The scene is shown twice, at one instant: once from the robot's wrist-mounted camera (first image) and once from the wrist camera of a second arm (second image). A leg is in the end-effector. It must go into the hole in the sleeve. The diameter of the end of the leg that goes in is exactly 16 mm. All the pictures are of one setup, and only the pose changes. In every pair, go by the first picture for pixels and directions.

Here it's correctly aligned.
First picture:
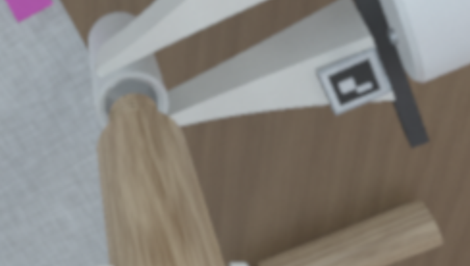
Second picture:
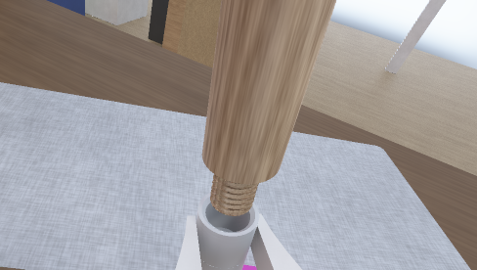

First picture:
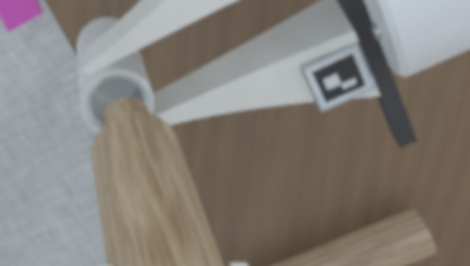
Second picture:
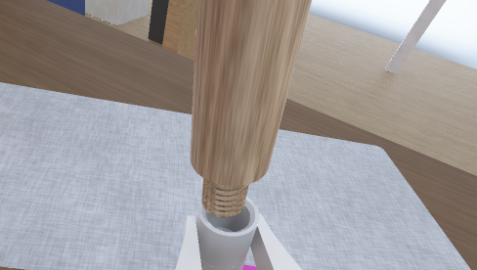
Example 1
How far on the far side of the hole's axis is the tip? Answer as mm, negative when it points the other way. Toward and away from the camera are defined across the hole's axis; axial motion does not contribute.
3
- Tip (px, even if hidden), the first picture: (126, 119)
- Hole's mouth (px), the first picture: (117, 104)

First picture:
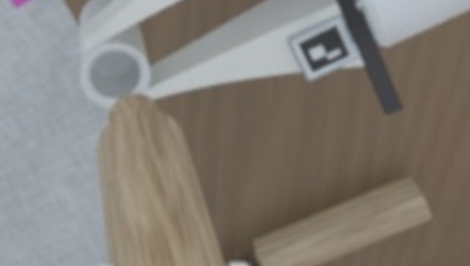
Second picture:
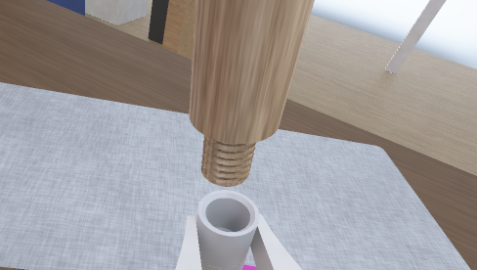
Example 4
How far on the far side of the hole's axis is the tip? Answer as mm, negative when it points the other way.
4
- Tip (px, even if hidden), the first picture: (133, 115)
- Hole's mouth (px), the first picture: (115, 77)
